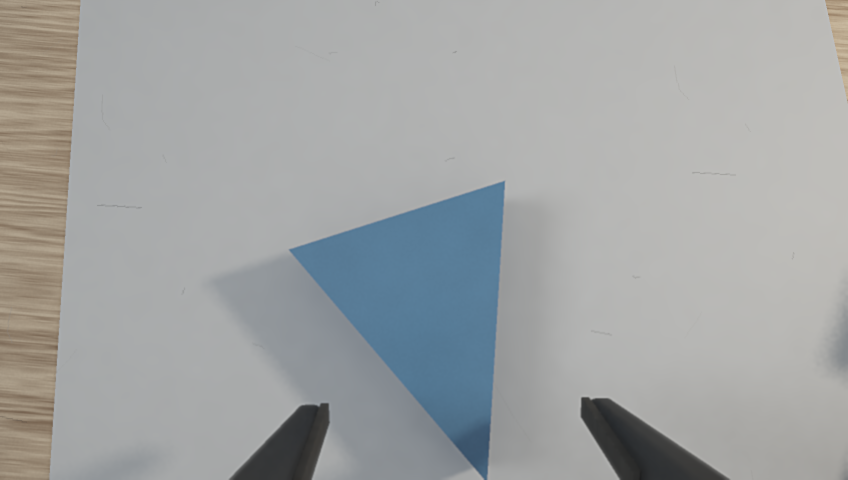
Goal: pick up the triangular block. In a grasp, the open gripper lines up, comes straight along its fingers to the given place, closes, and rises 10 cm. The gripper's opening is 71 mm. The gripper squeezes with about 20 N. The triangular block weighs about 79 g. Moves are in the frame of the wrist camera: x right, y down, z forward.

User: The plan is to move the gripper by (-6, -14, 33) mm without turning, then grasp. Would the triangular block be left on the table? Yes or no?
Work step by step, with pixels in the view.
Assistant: Open fingertips: (328, 340) and (536, 335)
Their height above the table: 15 mm
Way in: clear.
The fingers overlap it by 13 mm from their tips.
Width at the pads: 44 mm
Once gripped, the pads press on it about 25° from head-on.
Weight: about 79 g
Center of mass: (425, 302)
The pads can hold that.
Answer: No
